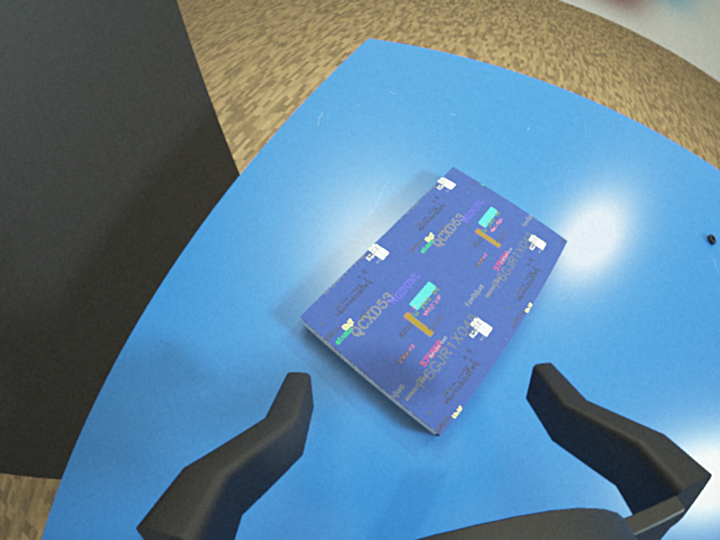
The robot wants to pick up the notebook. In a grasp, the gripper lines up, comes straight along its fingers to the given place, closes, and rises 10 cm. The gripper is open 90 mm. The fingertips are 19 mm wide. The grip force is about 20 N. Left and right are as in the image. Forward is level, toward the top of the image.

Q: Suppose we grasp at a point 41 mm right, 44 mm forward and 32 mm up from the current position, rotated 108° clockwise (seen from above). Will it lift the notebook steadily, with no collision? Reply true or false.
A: false
